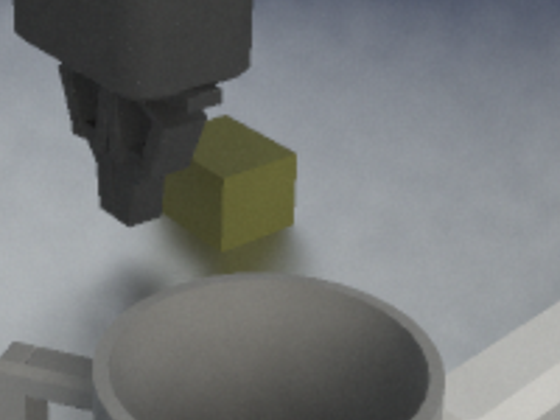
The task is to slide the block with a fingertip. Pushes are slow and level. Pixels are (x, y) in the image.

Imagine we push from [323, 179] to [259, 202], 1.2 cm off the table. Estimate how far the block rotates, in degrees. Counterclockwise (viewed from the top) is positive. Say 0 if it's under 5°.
-20
